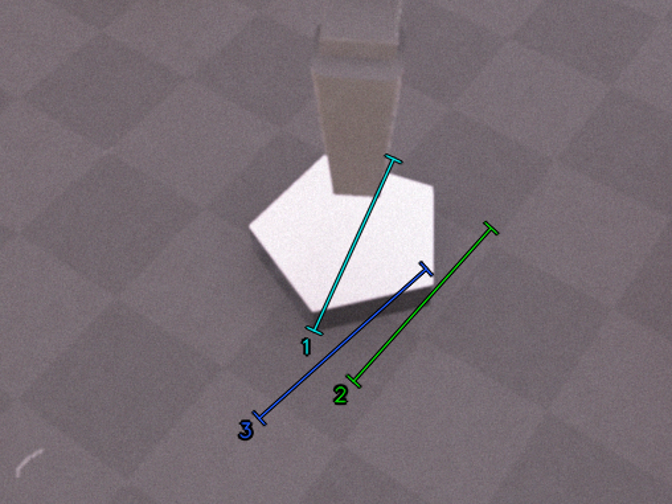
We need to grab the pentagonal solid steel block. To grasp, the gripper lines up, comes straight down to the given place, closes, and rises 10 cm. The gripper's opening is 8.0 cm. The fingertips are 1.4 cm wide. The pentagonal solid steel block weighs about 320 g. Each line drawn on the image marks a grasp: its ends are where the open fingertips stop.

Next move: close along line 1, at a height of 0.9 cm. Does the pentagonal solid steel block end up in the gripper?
Yes
